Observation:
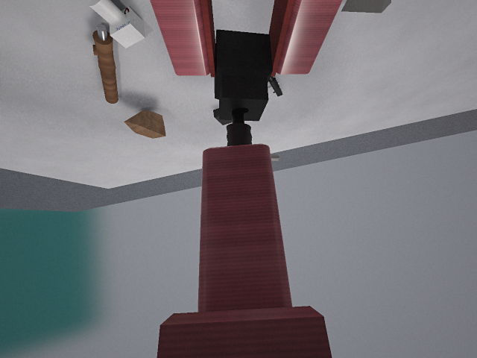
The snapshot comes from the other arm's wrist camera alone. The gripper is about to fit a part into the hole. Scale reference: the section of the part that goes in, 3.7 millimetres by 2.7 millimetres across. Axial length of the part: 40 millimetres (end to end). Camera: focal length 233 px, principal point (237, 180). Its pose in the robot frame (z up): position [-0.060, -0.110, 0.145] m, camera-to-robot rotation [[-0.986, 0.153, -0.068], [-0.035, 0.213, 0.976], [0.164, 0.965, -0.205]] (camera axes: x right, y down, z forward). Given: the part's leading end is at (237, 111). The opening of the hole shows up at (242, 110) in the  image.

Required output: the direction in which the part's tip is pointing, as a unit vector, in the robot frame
[-0.12, 0.29, -0.95]
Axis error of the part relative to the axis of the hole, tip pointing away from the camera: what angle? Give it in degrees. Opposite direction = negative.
14.8
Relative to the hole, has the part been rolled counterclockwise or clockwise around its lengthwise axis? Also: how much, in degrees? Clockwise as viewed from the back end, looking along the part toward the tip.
Hard to tell from this view: somewhere between 22.0 degrees clockwise and 16.0 degrees counterclockwise. A closer look or another angle would help.
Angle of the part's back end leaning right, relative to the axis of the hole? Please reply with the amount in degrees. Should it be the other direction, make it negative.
1.5
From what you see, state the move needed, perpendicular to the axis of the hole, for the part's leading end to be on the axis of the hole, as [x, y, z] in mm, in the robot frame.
[-1.5, 0.2, 0.2]
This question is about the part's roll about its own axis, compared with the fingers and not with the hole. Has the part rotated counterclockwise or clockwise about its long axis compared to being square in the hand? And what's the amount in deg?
Unclear from this view: probably between 32.0 degrees clockwise and 5.0 degrees counterclockwise. I'd look again from closer, or from another side.
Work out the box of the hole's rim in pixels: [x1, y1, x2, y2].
[235, 107, 248, 113]
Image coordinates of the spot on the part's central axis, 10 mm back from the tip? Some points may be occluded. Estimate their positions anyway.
(239, 136)
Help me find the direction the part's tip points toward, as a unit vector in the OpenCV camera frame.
[-0.05, -0.87, 0.49]
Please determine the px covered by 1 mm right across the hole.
3.2
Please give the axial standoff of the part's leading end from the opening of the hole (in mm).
0.5
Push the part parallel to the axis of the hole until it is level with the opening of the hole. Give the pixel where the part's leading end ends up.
(237, 110)
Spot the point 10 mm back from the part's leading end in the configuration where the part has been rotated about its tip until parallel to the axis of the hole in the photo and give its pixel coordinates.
(238, 141)
